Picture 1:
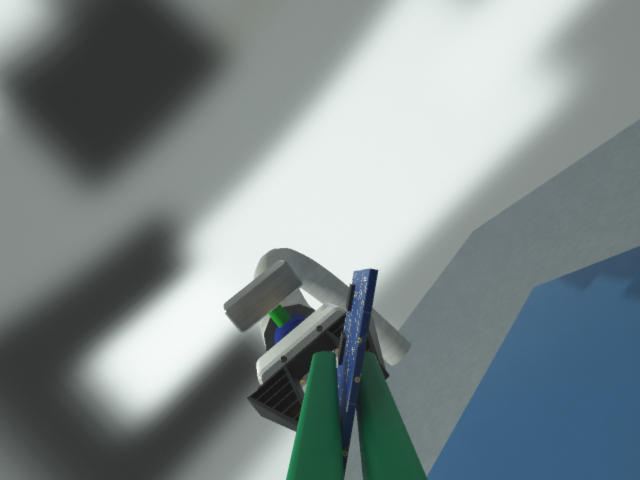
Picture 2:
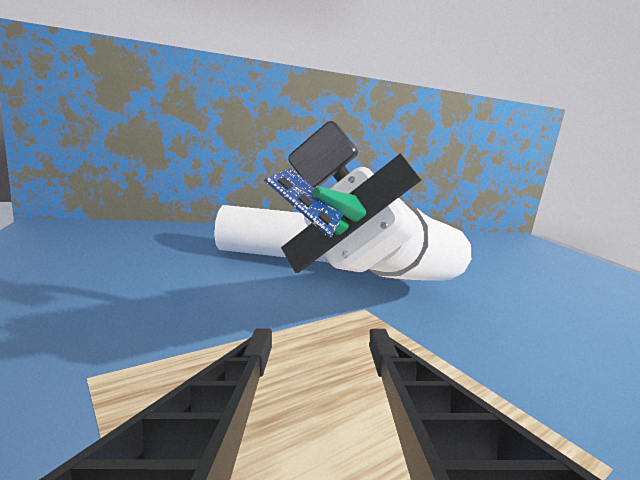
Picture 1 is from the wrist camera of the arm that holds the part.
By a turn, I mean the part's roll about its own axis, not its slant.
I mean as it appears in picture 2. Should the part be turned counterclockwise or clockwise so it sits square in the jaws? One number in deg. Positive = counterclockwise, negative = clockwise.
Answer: -10
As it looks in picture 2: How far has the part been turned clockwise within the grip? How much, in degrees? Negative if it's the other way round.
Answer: -10
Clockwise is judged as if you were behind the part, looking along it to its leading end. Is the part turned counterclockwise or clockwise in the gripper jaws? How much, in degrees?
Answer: clockwise, 10°
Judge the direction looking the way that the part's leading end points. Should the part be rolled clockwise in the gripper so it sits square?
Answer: no
